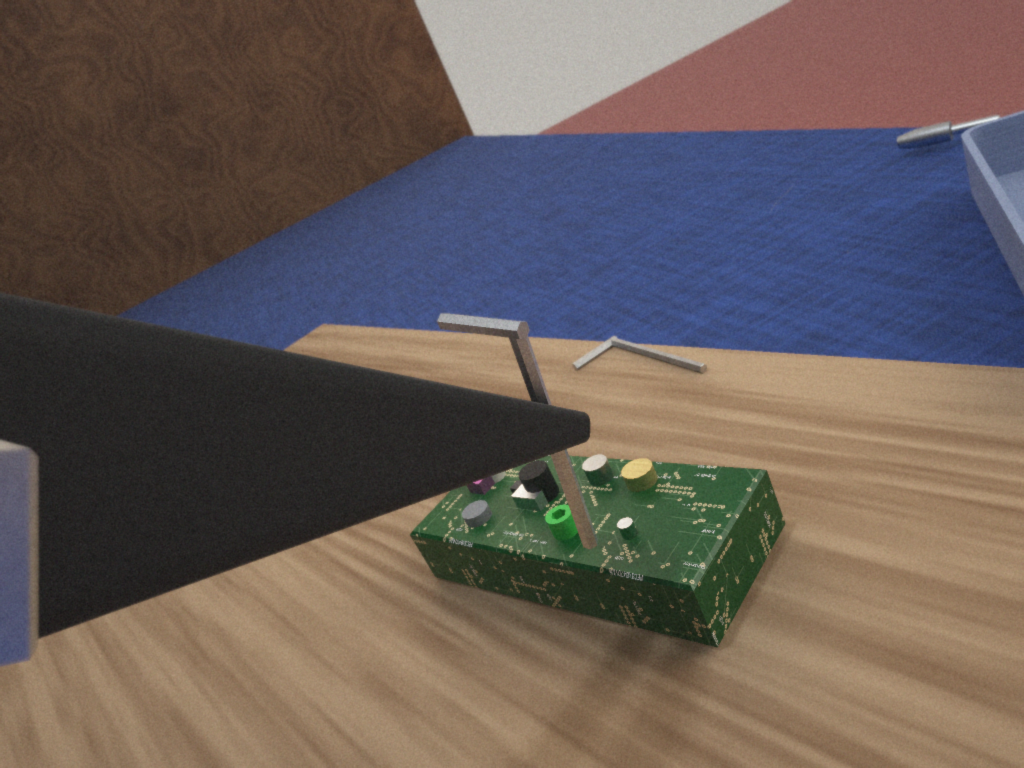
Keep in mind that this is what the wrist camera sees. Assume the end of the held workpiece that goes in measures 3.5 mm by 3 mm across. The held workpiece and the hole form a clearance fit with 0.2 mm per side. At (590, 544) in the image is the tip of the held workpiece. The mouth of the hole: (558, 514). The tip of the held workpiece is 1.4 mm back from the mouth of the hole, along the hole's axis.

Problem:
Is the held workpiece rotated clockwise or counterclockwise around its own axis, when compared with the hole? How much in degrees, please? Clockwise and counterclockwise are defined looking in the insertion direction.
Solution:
Can't tell exactly from this view: somewhere between 12° clockwise and 17° counterclockwise. I'd look again from closer, or from another side.
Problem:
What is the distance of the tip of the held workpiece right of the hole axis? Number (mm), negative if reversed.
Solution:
+4
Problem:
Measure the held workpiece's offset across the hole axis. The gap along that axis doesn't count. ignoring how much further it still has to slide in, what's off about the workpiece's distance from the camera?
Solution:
it's too close
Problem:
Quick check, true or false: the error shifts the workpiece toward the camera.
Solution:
True
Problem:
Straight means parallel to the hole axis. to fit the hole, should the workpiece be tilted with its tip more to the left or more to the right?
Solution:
right
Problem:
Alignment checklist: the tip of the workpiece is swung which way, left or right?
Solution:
left
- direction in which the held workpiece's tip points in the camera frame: [0.30, 0.81, 0.50]
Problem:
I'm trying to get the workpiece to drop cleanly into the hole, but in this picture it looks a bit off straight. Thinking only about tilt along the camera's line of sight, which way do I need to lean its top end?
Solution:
Away from the camera
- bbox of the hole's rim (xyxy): [551, 509, 565, 519]
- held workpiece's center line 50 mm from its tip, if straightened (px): (493, 344)
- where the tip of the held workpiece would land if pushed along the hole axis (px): (593, 549)
